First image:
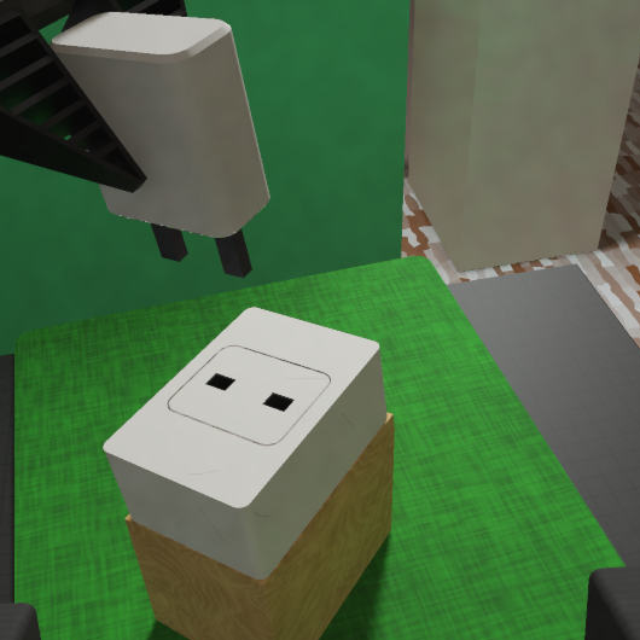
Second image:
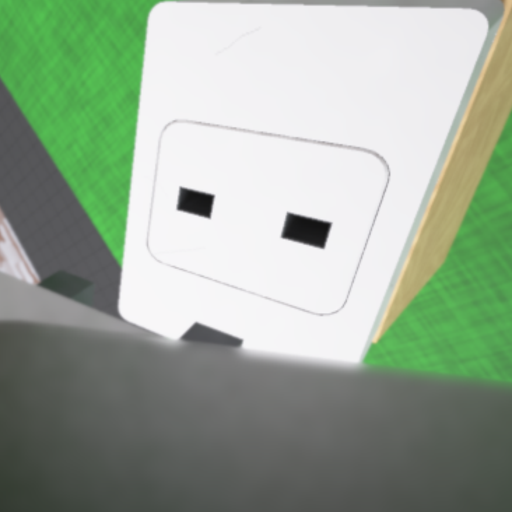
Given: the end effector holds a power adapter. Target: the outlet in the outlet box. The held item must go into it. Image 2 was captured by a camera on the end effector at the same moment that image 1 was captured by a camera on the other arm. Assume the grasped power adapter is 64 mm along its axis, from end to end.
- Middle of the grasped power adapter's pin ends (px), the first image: (206, 264)
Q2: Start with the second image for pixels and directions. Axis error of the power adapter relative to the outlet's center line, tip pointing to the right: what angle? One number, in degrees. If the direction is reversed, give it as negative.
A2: 0
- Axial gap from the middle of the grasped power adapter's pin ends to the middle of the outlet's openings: 4.68 cm
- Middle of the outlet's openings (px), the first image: (248, 391)
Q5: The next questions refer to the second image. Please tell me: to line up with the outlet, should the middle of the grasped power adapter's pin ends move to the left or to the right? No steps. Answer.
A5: Left
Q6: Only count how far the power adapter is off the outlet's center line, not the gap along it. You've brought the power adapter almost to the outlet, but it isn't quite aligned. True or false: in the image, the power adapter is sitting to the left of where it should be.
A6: False
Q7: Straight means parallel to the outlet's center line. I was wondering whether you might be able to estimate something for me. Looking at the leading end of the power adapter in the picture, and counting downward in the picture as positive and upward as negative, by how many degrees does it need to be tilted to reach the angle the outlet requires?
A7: -3°
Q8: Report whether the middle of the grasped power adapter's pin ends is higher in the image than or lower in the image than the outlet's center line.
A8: Higher
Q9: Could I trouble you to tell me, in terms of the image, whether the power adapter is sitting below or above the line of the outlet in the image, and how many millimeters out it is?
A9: Above, 2.0 mm
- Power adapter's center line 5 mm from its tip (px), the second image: (124, 325)
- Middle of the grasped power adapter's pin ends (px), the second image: (142, 311)
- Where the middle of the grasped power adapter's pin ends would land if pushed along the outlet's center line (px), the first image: (239, 393)
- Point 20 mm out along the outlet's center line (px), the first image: (236, 340)
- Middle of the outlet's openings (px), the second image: (246, 215)
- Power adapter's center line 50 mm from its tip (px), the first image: (153, 90)
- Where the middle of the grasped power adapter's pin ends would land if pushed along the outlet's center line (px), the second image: (260, 209)
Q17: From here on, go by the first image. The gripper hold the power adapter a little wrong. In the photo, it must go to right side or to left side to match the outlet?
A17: Right side
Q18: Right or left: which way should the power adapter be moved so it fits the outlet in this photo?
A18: right
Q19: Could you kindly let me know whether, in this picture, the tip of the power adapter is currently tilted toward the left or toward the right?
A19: The tip is tilted toward the right.
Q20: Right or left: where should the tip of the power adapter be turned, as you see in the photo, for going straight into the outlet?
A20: left
